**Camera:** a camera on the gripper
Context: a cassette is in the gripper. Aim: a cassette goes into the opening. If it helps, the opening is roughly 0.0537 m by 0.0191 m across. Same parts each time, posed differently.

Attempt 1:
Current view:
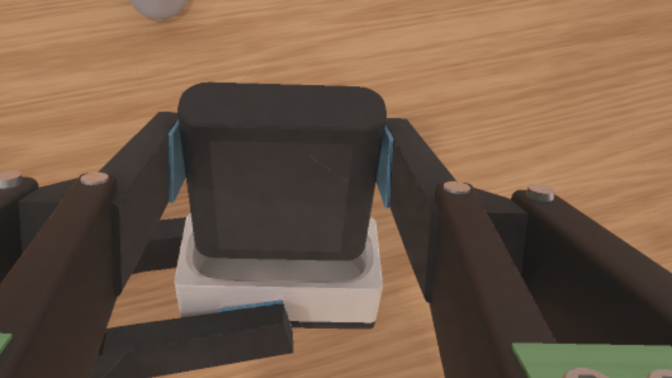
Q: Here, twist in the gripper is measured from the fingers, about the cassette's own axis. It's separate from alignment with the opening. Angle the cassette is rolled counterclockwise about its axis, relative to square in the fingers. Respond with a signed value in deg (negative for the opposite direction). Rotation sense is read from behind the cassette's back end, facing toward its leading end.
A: 0

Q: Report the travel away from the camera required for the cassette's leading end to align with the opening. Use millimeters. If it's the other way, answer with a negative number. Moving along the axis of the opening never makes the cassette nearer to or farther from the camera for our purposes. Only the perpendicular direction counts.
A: 0.0

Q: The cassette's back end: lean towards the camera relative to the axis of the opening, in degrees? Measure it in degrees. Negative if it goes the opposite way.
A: 0

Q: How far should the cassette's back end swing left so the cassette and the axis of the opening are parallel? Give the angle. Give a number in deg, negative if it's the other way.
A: 0

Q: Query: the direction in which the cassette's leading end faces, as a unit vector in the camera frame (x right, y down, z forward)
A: [-0.04, 0.78, 0.63]

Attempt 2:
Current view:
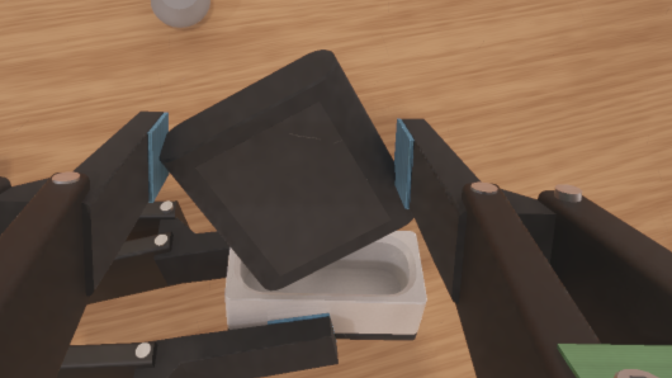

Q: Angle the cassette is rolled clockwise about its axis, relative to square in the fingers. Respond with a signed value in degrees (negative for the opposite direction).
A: -9

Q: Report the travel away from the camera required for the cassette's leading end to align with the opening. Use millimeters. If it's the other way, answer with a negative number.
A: 4.1

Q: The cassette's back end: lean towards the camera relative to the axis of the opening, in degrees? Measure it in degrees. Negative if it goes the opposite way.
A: -4

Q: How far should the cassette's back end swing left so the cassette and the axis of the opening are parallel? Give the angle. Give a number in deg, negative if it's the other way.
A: -30

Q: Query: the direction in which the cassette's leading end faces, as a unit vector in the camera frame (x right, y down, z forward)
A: [0.46, 0.76, 0.46]

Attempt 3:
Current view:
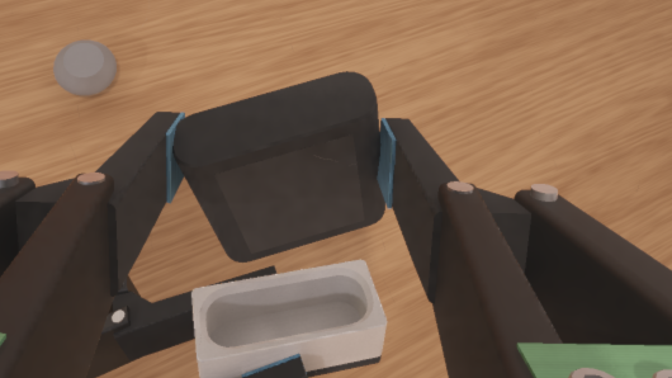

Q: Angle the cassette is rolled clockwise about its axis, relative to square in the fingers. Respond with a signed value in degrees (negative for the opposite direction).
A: -14

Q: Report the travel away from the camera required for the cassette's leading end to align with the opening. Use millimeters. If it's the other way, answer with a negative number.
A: -7.8

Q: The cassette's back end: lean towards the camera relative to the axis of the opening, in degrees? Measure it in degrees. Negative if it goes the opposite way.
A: 14

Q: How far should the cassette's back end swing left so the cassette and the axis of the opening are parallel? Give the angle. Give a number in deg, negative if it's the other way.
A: -9

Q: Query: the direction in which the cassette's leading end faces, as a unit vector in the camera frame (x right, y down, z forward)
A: [0.14, 0.65, 0.74]

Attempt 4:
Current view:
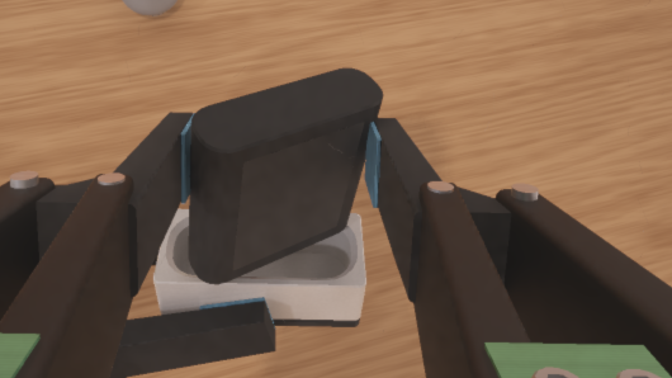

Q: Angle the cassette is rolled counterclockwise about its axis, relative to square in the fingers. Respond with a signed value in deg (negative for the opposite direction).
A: 31

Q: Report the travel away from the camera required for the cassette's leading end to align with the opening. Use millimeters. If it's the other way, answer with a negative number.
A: -1.4

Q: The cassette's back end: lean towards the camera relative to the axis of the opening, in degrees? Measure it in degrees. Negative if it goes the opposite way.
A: 0

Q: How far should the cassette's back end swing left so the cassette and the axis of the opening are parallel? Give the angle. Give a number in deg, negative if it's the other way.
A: 6

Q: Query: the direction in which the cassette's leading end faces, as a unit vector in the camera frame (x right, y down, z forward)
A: [-0.13, 0.77, 0.62]

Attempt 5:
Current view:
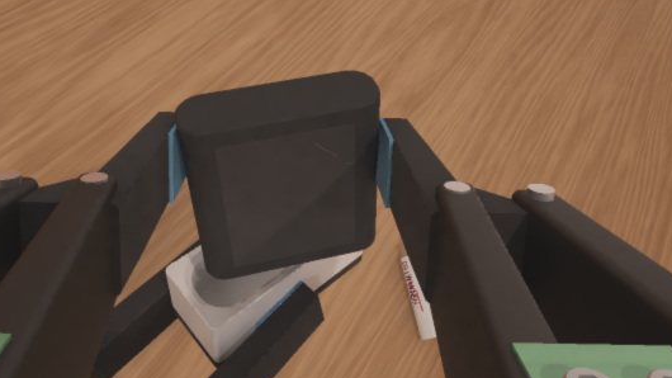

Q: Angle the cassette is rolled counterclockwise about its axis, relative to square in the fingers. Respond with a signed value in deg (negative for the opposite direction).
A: 13

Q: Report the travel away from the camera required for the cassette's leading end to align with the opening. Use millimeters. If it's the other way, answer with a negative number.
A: 6.8

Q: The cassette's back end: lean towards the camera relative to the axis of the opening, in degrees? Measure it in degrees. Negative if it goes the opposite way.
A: -4

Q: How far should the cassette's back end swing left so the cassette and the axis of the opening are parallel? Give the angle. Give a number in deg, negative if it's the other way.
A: -3

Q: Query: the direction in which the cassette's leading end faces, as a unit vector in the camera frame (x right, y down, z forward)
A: [0.04, 0.83, 0.56]

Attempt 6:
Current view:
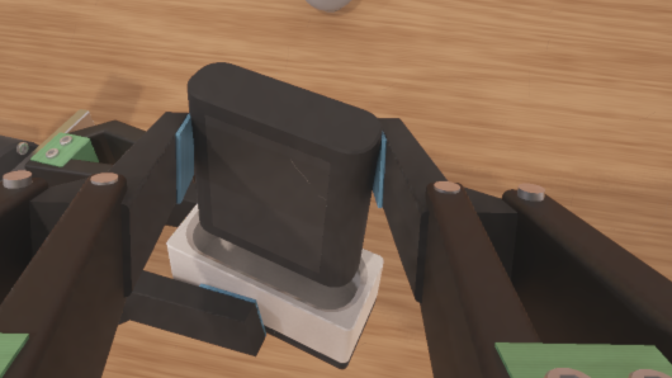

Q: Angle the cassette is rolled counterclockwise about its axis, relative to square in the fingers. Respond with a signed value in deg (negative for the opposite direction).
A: -26

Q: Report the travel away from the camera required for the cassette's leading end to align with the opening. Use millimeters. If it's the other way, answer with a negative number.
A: -2.4

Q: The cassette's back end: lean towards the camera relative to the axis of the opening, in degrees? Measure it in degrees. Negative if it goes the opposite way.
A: -1

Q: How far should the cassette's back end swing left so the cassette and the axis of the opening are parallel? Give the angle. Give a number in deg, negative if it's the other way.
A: 1

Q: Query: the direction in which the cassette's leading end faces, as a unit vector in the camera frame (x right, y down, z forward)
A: [-0.05, 0.79, 0.61]

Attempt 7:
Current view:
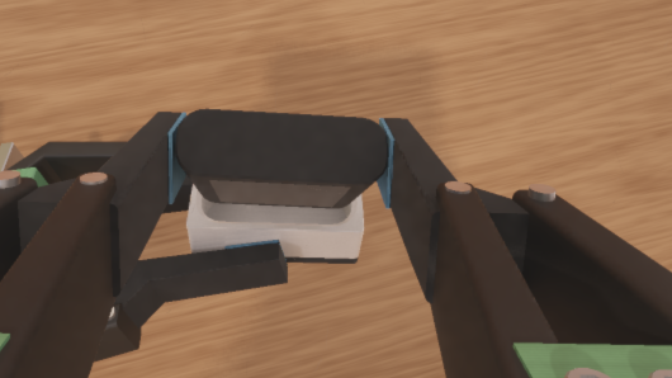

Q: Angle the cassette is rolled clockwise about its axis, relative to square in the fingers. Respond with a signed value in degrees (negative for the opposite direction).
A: 1

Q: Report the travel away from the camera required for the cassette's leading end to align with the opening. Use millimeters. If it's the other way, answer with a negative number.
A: 8.2

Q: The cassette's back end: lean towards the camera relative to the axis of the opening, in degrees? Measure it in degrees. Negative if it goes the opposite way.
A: 27

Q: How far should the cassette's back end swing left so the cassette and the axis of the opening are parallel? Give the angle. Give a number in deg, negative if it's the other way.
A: 1

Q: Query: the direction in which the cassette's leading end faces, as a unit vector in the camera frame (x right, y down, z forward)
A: [-0.07, 0.32, 0.95]

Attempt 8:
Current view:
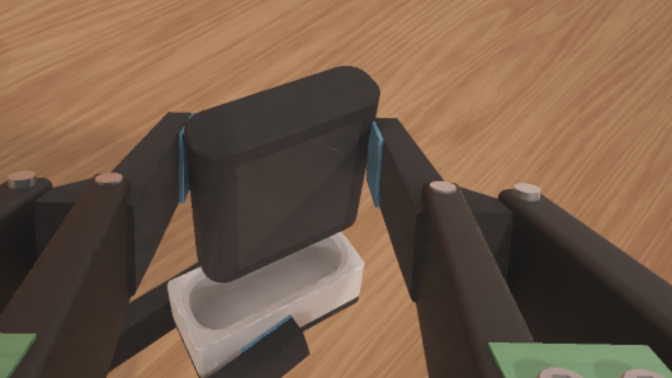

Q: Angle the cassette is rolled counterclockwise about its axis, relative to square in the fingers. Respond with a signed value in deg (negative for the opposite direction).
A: 29

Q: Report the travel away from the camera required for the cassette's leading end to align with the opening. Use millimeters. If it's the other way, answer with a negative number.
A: 2.1

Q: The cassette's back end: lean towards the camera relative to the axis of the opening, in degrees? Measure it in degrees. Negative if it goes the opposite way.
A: 2

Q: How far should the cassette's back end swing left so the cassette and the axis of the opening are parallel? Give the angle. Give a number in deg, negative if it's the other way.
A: 1

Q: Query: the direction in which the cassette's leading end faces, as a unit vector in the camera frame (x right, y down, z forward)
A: [-0.06, 0.75, 0.66]
